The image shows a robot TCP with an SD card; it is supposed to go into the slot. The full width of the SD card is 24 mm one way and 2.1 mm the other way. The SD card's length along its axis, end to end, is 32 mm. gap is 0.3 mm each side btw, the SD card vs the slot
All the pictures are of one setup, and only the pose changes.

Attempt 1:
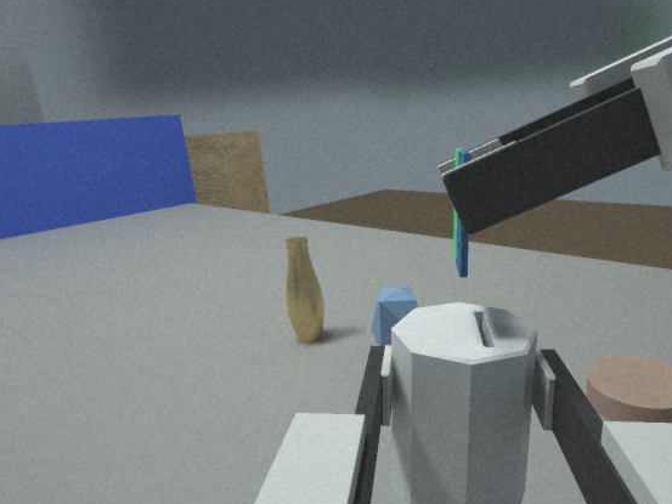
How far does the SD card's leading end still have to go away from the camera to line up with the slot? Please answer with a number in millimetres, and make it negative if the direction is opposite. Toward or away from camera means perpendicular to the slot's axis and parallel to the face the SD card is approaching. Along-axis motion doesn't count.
-4
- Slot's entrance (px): [483, 327]
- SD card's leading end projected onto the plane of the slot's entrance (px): [458, 320]
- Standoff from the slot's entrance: 17 mm

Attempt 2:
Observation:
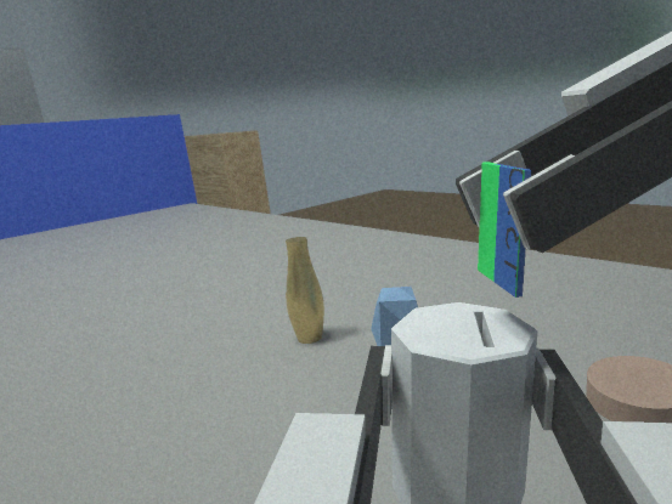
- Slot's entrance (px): [483, 327]
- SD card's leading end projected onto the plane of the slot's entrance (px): [495, 327]
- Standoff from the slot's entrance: 13 mm

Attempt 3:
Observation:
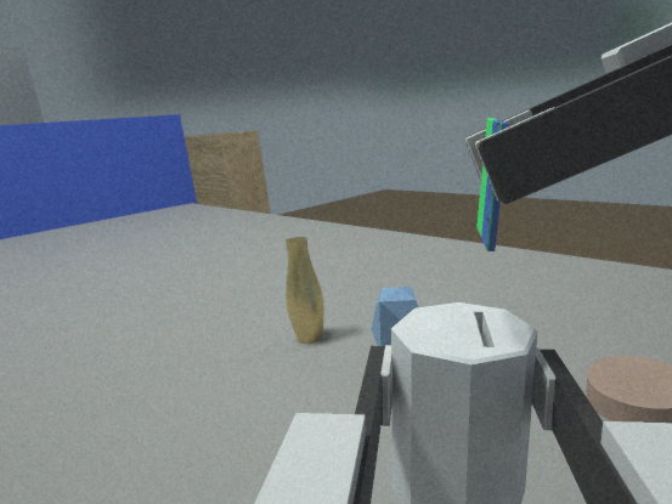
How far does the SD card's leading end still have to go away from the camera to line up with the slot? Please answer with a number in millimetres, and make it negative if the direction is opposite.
-5
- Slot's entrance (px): [483, 327]
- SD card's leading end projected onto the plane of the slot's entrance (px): [481, 320]
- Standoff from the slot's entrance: 25 mm

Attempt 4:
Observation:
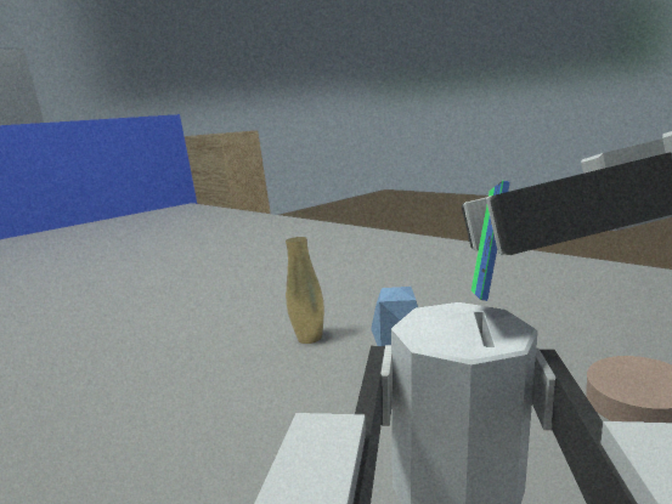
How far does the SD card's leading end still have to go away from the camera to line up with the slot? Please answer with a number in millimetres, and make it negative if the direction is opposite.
-4
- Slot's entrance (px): [483, 327]
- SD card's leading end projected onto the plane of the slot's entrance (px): [477, 321]
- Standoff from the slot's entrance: 8 mm

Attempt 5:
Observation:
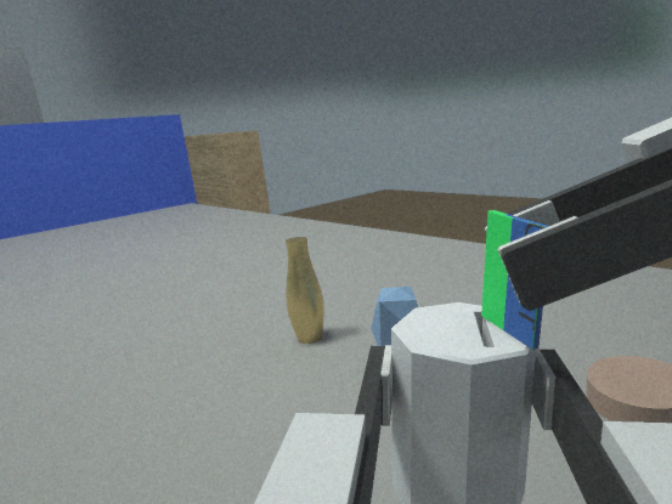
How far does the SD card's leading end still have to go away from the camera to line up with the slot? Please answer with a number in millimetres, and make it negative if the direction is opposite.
2
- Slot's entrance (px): [483, 327]
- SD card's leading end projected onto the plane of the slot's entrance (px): [507, 332]
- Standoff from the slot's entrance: 0 mm

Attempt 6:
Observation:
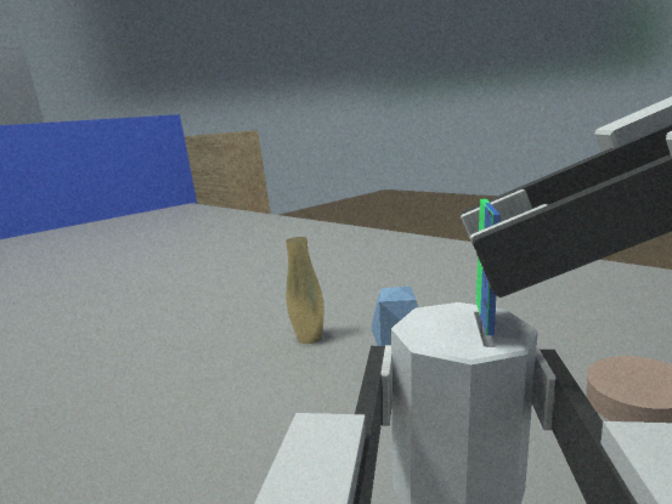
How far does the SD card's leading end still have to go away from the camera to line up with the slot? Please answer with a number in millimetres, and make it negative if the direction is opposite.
0
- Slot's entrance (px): [483, 327]
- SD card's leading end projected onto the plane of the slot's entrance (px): [483, 327]
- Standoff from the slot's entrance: 3 mm

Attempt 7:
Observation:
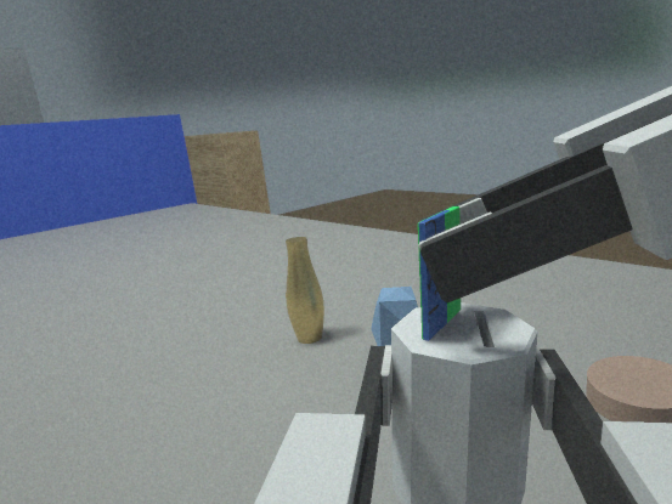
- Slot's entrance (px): [483, 327]
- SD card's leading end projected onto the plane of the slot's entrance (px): [443, 325]
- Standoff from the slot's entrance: 1 mm
